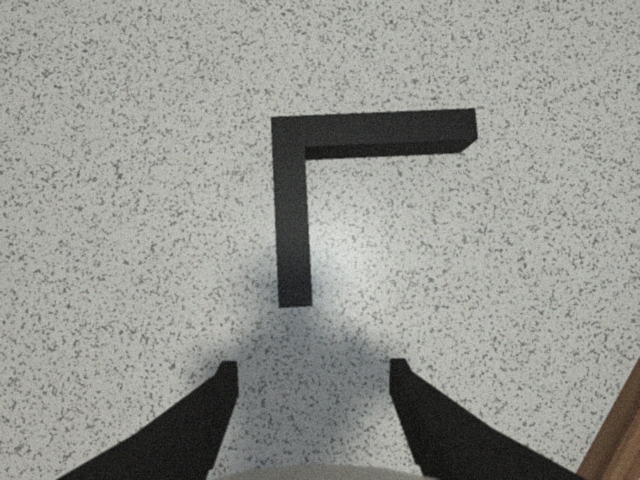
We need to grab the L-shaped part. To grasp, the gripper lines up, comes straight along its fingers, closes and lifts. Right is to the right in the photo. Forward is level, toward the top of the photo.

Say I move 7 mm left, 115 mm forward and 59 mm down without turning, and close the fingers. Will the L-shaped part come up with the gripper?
No.

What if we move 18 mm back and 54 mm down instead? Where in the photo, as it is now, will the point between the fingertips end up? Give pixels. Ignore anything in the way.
(313, 380)

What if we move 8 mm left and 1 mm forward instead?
(290, 374)
